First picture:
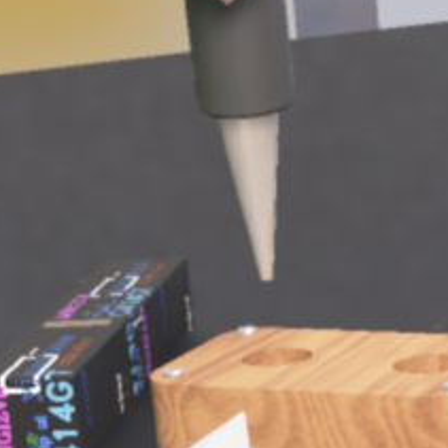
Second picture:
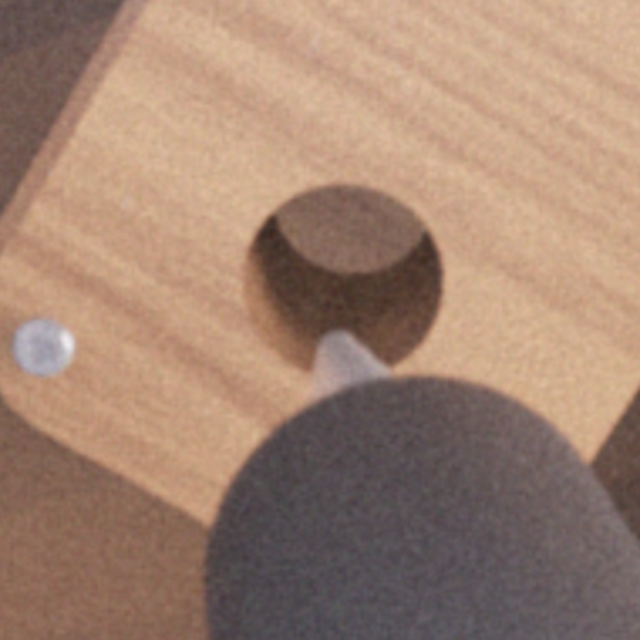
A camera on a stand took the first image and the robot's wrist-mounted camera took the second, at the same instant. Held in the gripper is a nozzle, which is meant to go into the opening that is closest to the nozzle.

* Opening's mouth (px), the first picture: (277, 356)
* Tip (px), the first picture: (266, 278)
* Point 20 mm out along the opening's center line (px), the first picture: (268, 258)
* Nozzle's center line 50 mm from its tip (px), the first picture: (237, 25)
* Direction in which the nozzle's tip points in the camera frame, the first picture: [0.07, 0.91, 0.42]
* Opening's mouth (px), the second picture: (343, 282)
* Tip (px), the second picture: (337, 350)
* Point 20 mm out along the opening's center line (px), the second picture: (334, 357)
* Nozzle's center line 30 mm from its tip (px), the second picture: (396, 527)
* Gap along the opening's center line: 16.0 mm
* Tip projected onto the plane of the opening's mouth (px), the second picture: (343, 291)
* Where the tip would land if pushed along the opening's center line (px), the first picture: (274, 357)

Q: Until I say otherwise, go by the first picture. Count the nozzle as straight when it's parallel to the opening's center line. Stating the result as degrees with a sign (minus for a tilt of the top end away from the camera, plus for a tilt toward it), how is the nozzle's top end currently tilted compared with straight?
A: +7°

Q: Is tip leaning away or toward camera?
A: away

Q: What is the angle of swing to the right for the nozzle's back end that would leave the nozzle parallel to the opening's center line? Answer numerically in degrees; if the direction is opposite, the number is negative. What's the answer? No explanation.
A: +1

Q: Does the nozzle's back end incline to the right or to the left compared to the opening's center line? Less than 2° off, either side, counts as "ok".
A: ok

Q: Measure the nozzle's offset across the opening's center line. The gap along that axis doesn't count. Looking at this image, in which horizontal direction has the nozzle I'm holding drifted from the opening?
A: To the left.

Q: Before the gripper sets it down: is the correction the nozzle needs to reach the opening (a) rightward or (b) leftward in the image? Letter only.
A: a

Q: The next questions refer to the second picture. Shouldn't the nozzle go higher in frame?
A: Yes

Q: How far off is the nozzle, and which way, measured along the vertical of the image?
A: 0.6 mm toward the bottom
